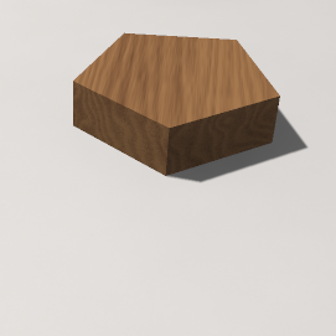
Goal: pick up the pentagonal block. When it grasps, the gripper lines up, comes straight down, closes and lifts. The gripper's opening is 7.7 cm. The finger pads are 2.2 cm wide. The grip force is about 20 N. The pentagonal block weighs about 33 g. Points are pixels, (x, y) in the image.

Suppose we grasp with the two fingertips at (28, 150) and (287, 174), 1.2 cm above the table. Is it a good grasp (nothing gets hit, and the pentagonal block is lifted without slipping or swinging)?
No.
